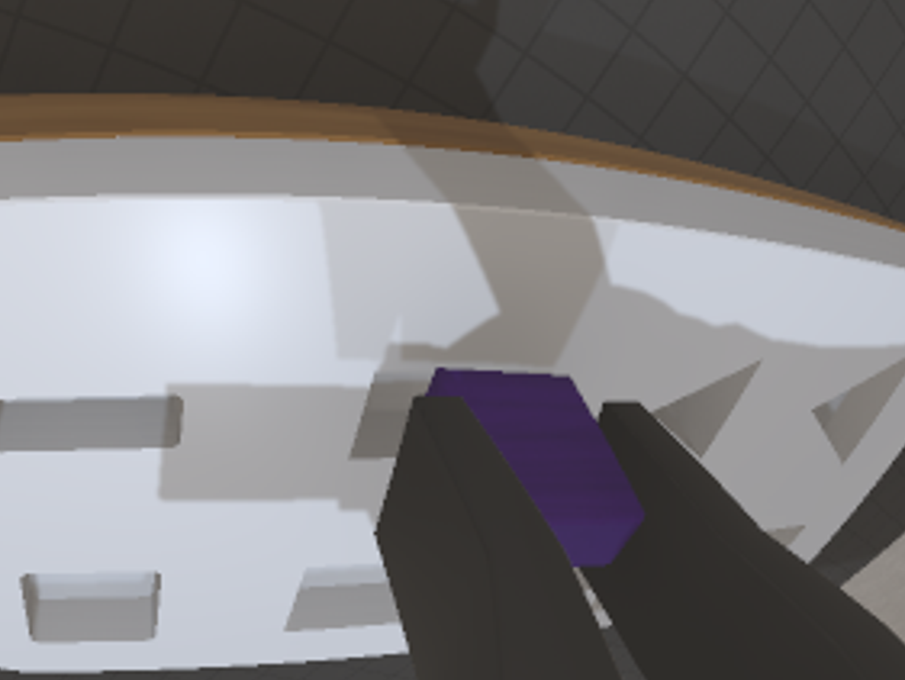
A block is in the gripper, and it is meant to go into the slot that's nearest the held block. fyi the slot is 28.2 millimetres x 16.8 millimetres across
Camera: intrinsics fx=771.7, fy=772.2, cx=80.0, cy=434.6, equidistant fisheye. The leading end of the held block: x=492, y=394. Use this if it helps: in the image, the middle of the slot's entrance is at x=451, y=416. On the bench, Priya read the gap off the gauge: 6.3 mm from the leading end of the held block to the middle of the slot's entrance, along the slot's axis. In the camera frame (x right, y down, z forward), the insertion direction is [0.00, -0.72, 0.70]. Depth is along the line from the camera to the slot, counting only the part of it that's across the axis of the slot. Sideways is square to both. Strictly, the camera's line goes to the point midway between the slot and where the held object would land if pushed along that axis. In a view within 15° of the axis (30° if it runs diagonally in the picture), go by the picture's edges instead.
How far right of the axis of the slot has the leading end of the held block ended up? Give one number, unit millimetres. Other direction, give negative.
6.5
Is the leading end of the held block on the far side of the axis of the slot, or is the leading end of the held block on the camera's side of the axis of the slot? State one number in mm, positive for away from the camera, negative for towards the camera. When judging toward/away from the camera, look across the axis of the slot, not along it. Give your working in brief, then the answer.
Leading end at x=492, y=394, slot at x=451, y=416
Gap along the axis ≈ 6.3 mm
Pushed straight in, it lands at x=476, y=362
Its miss has a component of 36.4 px towards the camera
Scale that way ≈ 4.73 px/mm
Offset = 36.4 / 4.73 = 7.7 mm
Final answer: -7.7
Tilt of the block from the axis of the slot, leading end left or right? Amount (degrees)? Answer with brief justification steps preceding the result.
Leading end at x=492, y=394
20 mm back along its center line: x=548, y=516
If it were straight, that would be at x=551, y=517
The difference has a component of 2.4 px left
At about 8.57 px/mm, that's 2.4 / 8.57 = 0.3 mm
Its rear end leans asin(0.3 / 20) = 1° that way, so its leading end points right
Final answer: 1° right
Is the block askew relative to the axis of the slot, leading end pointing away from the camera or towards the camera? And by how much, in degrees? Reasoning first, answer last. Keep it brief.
If it were straight, the block would be seen about 51° from end-on
It's seen about 49° from end-on
Its rear end leans 51 - 49 = 2° towards the camera, so its leading end points away from the camera
Final answer: 2° away
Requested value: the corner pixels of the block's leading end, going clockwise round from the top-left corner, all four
x=437, y=368, x=562, y=375, x=540, y=418, x=419, y=414
